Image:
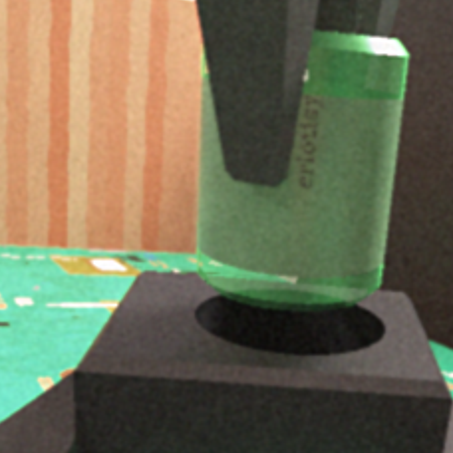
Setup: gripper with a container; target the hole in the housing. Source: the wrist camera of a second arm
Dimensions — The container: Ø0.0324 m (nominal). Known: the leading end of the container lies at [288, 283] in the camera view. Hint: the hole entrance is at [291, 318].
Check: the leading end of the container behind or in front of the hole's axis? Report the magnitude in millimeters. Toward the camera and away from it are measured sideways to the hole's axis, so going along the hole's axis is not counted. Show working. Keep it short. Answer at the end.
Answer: Leading end at [288, 283], hole at [291, 318]
Gap along the axis ≈ 7.1 mm
Pushed straight in, it lands at [285, 320]
Its miss has a component of 2.7 px toward the viewer
Scale that way ≈ 1.85 px/mm
Offset = 2.7 / 1.85 = 1.5 mm
=> 1.5 mm in front
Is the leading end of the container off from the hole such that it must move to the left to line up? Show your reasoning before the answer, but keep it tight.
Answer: Leading end at [288, 283], hole at [291, 318]
Gap along the axis ≈ 7.1 mm
Pushed straight in, it lands at [285, 320]
Its miss has a component of 5.9 px to the left
Scale that way ≈ 5.48 px/mm
Offset = 5.9 / 5.48 = 1.1 mm
=> no
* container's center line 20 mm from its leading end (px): [297, 169]
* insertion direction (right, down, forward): [-0.12, 0.92, 0.39]
